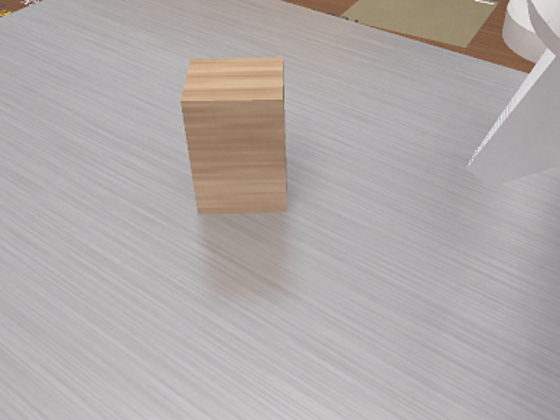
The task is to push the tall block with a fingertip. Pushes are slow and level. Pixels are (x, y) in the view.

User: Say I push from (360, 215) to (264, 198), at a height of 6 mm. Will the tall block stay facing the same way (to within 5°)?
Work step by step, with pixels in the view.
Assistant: In the view, it goes mostly left.
The center of mass is at (239, 137). Projected to the push's height, it's at (243, 180).
The push's line passes below the center of mass.
Pushing left, below the center of mass, turns it clockwise.
Answer: No
